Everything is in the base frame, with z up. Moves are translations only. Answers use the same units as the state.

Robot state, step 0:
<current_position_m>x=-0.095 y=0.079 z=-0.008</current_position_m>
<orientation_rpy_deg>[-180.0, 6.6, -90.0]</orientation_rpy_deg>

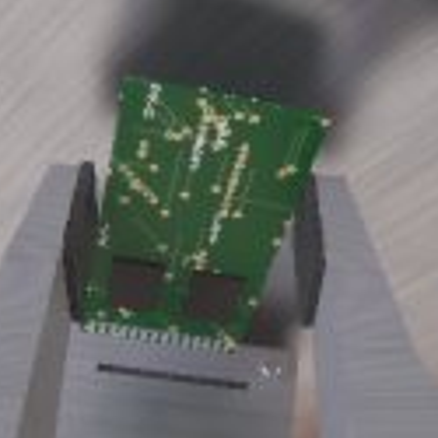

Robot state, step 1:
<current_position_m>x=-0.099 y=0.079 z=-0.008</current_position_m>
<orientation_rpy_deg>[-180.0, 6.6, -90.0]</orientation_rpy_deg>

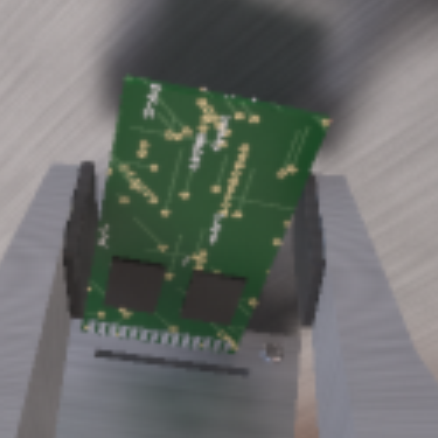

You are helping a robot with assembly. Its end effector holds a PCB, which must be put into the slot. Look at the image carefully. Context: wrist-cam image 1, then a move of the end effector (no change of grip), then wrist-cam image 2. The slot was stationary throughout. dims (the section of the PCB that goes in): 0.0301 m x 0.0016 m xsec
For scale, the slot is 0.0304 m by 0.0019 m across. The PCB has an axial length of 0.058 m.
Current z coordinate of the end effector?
-0.008 m
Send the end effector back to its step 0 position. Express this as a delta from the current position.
x=0.004 y=0.000 z=0.000
